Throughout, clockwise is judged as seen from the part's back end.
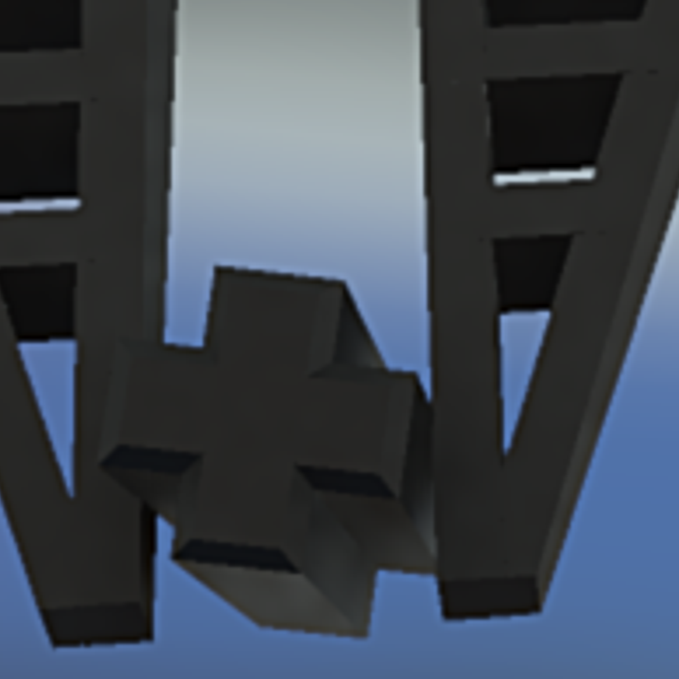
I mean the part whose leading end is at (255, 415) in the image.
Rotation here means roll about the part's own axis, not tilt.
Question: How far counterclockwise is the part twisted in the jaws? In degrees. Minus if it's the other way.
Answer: 10
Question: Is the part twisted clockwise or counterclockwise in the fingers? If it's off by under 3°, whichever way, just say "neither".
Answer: Counterclockwise
